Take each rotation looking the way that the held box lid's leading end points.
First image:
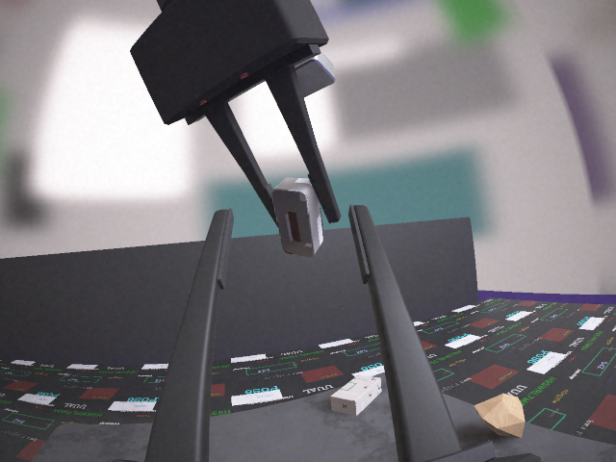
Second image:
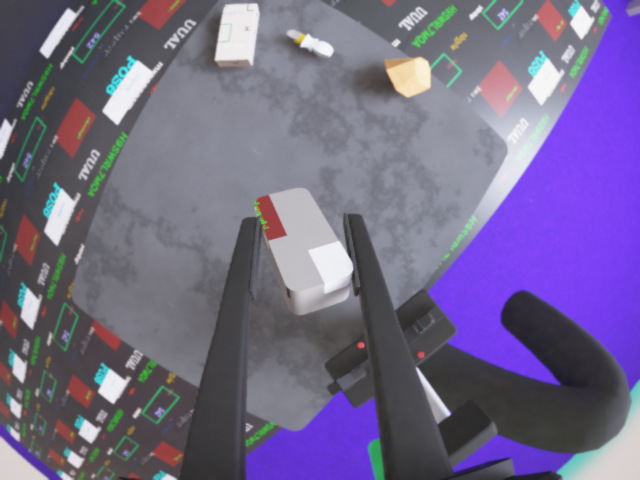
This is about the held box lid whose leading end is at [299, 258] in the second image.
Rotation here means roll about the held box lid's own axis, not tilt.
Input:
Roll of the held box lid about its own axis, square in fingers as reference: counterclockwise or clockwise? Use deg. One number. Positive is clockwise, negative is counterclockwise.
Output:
-19
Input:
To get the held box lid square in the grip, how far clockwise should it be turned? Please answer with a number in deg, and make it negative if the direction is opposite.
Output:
19
